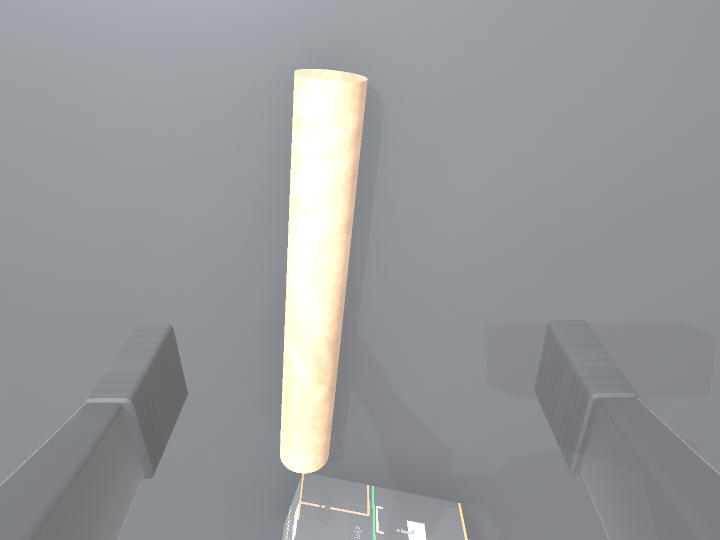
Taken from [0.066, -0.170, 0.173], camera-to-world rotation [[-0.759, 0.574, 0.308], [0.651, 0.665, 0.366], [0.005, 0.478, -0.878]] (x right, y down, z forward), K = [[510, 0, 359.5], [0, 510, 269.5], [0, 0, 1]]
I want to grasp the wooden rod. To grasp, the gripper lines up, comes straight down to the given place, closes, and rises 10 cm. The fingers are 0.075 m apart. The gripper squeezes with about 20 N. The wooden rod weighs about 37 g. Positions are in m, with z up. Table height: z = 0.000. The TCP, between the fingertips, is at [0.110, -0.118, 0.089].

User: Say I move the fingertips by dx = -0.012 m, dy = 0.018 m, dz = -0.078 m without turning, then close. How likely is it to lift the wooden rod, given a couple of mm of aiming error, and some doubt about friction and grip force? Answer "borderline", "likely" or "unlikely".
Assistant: unlikely

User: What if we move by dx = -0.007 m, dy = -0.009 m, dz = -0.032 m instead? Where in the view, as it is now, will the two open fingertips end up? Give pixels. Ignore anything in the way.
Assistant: [209, 245] and [505, 242]

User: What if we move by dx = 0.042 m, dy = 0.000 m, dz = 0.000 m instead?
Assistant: [64, 453] and [384, 450]

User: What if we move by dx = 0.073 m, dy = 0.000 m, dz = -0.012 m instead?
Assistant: [21, 470] and [294, 467]
